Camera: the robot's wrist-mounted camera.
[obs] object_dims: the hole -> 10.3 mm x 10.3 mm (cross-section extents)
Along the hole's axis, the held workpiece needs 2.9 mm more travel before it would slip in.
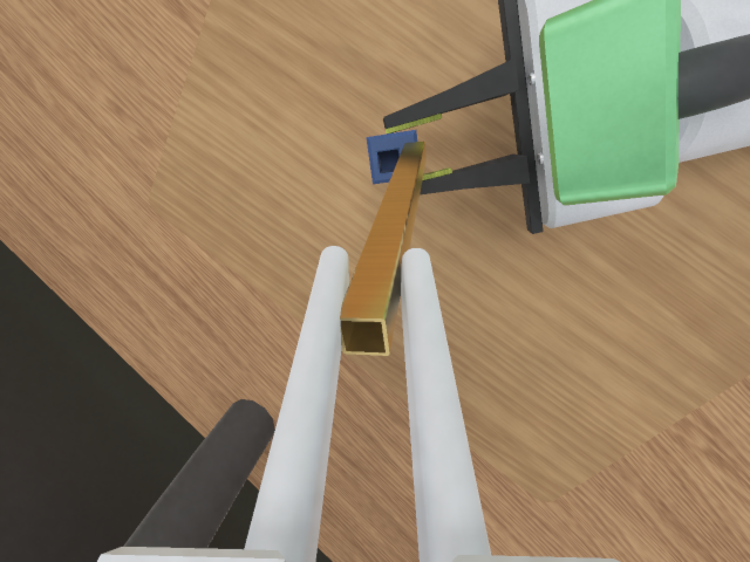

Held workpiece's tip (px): (415, 152)
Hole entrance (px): (389, 161)
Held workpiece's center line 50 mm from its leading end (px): (404, 192)
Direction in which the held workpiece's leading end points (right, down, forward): [0.17, -0.57, 0.80]
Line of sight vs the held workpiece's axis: 16°
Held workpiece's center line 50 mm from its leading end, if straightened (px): (422, 156)
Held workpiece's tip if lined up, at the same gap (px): (388, 161)
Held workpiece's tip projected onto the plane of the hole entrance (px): (414, 152)

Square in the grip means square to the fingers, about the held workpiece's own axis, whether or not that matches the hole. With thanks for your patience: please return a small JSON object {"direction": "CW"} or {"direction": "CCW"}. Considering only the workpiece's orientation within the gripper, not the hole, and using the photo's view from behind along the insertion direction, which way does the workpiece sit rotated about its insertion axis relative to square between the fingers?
{"direction": "CCW"}

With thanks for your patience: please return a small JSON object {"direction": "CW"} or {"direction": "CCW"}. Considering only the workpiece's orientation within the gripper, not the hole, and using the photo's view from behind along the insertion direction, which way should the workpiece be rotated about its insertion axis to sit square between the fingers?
{"direction": "CW"}

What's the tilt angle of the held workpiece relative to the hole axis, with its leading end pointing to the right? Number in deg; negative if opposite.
7

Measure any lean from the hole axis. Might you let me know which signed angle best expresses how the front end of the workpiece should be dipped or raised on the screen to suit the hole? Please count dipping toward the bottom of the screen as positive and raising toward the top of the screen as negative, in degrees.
+14°

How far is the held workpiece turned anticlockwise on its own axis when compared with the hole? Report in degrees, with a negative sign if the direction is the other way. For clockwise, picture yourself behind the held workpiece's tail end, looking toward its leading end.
-3

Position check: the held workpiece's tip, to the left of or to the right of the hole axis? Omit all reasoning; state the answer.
Right

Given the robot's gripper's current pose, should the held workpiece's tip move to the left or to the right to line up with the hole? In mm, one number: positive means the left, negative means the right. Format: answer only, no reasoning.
13

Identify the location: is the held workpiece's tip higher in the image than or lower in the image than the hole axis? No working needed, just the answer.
Higher
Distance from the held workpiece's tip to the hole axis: 13 mm
